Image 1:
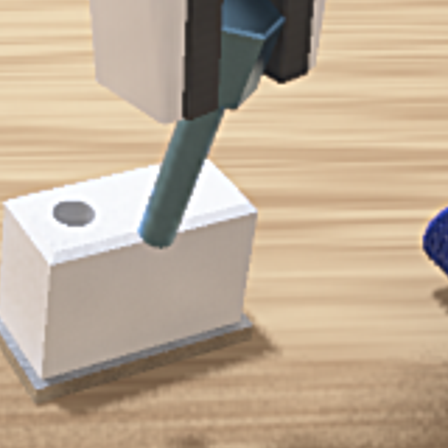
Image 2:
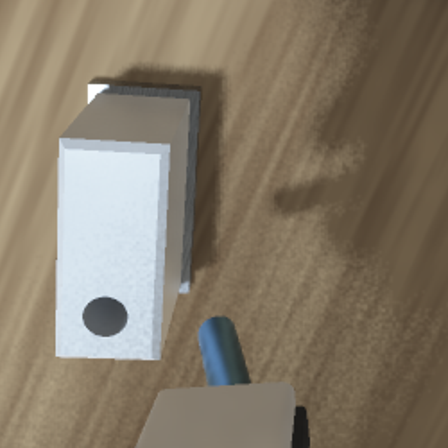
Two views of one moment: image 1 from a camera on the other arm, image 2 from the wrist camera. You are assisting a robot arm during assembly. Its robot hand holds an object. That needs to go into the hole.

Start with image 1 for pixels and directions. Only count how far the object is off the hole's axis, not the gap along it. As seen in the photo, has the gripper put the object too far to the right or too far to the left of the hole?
It has put it too far to the right.

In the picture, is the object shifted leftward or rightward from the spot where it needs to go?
It's shifted rightward.

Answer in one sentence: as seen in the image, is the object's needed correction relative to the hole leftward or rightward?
Its needed correction is leftward.

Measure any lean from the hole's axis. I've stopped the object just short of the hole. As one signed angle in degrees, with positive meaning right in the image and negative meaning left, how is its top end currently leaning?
9°

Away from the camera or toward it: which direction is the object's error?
Toward the camera.

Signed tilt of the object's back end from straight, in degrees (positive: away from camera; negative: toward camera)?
-10°
